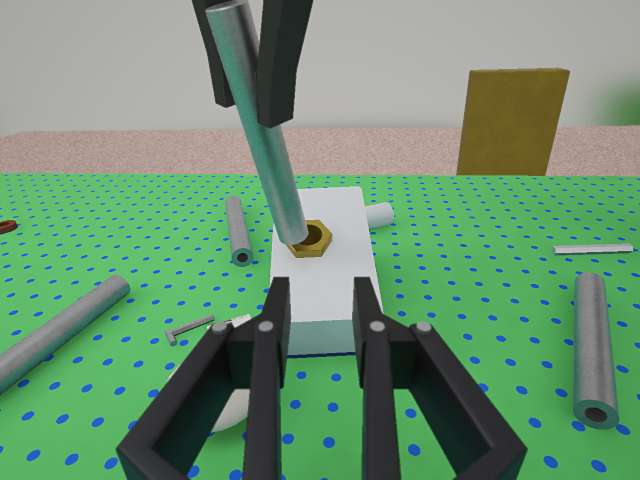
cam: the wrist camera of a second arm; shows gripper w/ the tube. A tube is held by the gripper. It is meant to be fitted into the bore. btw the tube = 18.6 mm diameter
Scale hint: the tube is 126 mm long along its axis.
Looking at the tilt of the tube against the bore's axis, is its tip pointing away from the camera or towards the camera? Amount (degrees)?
9 degrees towards

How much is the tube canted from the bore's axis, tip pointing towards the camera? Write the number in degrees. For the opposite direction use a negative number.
9

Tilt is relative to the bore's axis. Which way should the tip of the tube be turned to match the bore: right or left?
Left

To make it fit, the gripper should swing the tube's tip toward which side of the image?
Left

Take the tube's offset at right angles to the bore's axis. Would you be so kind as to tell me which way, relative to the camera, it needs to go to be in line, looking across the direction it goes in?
Away from the camera

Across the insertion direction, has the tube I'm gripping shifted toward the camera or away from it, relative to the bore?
It has shifted toward the camera.
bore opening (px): [307, 234]
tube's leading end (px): [293, 235]
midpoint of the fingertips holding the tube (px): [253, 110]
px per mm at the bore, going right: 1.5
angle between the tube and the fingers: 14 degrees
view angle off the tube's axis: 53 degrees
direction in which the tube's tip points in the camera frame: [0.18, 0.77, 0.61]
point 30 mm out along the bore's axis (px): [305, 199]
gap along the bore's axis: 9.2 mm
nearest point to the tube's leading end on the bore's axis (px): [307, 224]
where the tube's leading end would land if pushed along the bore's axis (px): [294, 245]
